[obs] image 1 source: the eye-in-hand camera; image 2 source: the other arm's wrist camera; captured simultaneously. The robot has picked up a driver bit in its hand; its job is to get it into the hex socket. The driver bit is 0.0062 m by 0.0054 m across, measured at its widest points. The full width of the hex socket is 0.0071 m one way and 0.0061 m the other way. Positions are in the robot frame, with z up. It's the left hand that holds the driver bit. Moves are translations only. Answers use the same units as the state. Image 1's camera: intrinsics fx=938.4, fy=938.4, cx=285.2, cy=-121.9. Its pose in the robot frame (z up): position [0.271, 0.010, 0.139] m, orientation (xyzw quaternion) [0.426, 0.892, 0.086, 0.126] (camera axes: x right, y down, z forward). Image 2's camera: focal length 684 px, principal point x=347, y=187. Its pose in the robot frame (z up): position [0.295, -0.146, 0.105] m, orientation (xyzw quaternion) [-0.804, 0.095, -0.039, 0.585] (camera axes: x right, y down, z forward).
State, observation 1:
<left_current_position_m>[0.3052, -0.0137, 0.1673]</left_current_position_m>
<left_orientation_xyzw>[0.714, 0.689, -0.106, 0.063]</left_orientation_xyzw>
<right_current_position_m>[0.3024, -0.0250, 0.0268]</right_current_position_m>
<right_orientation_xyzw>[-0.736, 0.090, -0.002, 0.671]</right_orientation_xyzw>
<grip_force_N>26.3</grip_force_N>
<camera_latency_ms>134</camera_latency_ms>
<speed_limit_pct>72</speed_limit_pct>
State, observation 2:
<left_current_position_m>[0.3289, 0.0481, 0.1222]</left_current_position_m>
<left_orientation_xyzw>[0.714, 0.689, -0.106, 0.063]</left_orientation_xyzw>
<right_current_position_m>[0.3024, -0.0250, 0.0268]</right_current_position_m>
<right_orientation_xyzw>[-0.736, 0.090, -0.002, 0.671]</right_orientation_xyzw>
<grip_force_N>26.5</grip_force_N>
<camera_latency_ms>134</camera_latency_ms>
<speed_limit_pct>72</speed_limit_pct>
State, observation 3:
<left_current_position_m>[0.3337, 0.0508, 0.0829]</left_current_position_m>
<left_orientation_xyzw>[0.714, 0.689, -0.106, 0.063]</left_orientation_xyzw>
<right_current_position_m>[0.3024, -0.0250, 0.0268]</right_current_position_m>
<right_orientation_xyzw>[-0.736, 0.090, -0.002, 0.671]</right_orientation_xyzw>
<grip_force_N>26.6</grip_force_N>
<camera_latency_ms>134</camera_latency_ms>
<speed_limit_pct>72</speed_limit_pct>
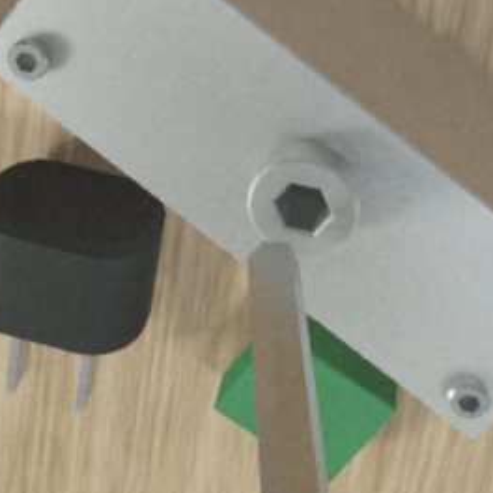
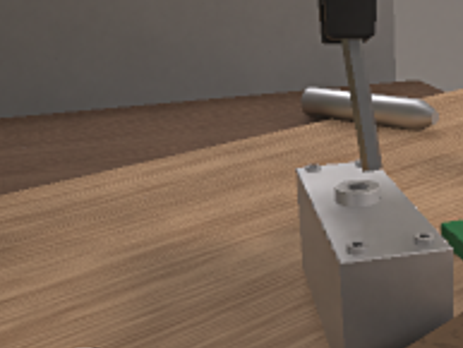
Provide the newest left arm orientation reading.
[0.714, 0.689, -0.106, 0.063]
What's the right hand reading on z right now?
0.0268
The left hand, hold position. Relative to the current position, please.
[0.0000, 0.0000, 0.0000]
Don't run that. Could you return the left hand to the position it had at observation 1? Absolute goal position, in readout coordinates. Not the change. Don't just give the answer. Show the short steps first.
Now at [0.3337, 0.0508, 0.0829]
Move by [-0.0285, -0.0645, 0.0844]
x: 0.3337 - 0.0285 = 0.3052
y: 0.0508 - 0.0645 = -0.0137
z: 0.0829 + 0.0844 = 0.1673
Final answer: [0.3052, -0.0137, 0.1673]
